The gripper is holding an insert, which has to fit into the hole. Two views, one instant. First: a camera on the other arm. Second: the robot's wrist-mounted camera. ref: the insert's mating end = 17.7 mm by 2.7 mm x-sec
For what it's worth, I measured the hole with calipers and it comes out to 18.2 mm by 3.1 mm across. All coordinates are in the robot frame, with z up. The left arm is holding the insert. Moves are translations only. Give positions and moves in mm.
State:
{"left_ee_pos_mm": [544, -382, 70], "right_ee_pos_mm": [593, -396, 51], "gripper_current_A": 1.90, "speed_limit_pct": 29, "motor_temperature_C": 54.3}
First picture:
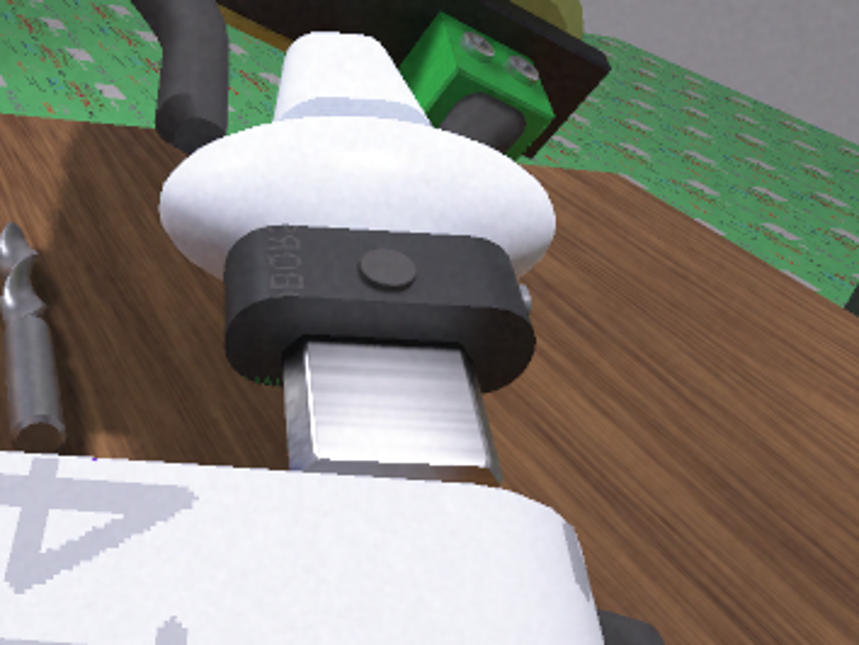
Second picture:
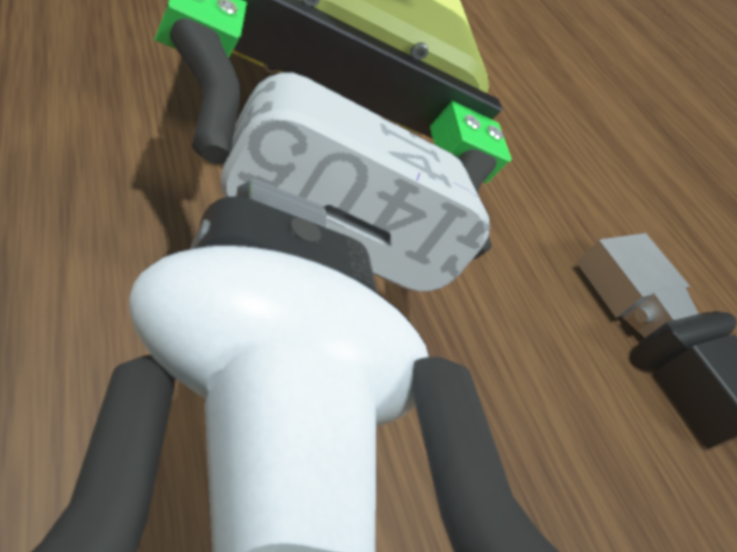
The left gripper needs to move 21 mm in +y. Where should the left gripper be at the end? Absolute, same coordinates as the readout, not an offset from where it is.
[544, -361, 70]
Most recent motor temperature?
54.3 C
